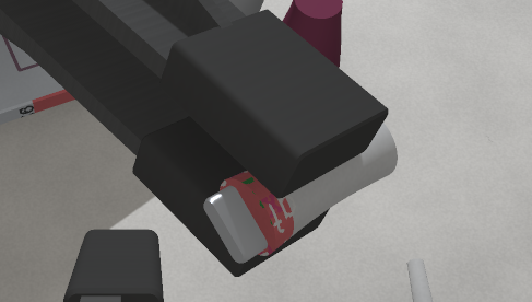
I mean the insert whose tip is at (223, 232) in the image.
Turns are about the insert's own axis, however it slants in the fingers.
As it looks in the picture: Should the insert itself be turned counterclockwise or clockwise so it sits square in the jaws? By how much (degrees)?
25° counterclockwise

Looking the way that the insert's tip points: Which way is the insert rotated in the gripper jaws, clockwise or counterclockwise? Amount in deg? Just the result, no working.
25° counterclockwise

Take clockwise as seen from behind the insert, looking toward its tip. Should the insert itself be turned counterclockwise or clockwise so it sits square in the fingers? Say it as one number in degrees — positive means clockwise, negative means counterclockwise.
25
